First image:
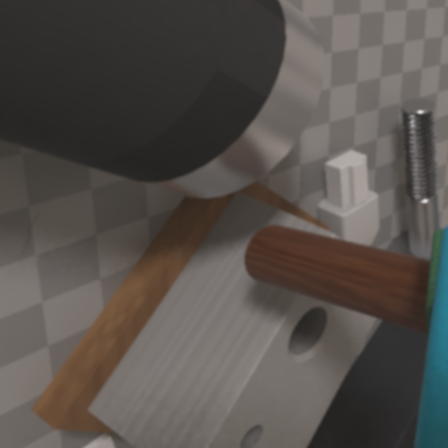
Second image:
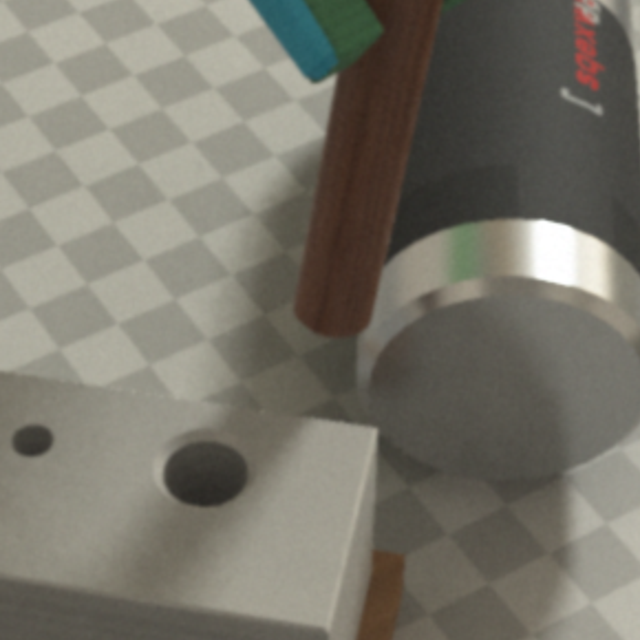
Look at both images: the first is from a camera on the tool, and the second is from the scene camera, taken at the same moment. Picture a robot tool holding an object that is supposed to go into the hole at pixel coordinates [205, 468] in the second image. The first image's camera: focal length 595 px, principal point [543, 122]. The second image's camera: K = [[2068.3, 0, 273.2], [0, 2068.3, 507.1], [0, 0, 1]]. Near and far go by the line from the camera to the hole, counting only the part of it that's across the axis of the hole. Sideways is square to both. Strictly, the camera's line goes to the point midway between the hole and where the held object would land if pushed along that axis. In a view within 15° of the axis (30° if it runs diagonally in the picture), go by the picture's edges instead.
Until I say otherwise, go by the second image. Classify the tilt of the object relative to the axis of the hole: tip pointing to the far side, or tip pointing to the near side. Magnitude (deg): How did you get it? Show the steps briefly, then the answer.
Tip at [330, 320]
50 mm back along its center line: [392, 17]
If it were straight, that would be at [335, 45]
The difference has a component of 33.5 px to the far side
At about 4.97 px/mm, that's 33.5 / 4.97 = 6.7 mm
Its rear end leans asin(6.7 / 50) = 8° that way, so its tip points to the near side
=> Near side, 8 deg

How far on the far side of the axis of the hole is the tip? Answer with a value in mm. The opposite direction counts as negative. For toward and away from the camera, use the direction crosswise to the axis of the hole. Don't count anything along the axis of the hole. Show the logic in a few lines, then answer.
The second image: tip at [330, 320], hole at [205, 468]
The first image: tip at [265, 251], hole at [312, 332]
Let g be the gap along the axis, d the offset away from the second image's camera, and s the offset to the right in the second image
s ≈ 18.1 mm
In the second image it looks 20.5 mm out along the axis: 0.64 g + 0.77 d - 0.04 s = 20.5
In the first image it looks -17.0 mm out along the axis: 0.82 g - 0.55 d - 0.18 s = -17.0
Solving: g = 1.1 mm, d = 26.6 mm
=> 26.6

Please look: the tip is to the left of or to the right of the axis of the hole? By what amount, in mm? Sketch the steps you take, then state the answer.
Tip at [330, 320], hole at [205, 468]
Gap along the axis ≈ 1.0 mm
Pushed straight in, it lands at [330, 325]
Its miss has a component of 127.4 px right
Scale that way ≈ 7.04 px/mm
Offset = 127.4 / 7.04 = 18.1 mm
=> Right, 18.1 mm

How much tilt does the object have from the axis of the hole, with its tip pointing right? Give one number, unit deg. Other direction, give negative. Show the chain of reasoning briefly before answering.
Tip at [330, 320]
50 mm back along its center line: [392, 17]
If it were straight, that would be at [335, 45]
The difference has a component of 60.0 px right
At about 7.81 px/mm, that's 60.0 / 7.81 = 7.7 mm
Its rear end leans asin(7.7 / 50) = 9° that way, so its tip points left
=> -9
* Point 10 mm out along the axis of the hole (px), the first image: [343, 349]
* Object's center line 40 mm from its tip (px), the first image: [414, 292]
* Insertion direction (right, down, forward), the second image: [0.01, 0.63, 0.78]
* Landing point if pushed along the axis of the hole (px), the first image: [262, 250]
